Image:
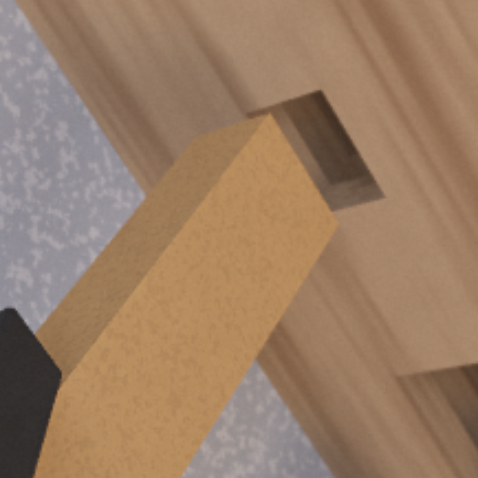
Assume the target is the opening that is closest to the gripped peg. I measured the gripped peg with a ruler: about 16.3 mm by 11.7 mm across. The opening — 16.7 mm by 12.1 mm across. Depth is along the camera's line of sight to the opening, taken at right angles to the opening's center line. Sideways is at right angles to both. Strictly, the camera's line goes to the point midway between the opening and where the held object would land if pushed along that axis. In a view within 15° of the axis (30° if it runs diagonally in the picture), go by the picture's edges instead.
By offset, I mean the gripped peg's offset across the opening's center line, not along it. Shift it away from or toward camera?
Away
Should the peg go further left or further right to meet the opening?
right
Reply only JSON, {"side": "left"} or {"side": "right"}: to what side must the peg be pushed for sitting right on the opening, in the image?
{"side": "right"}
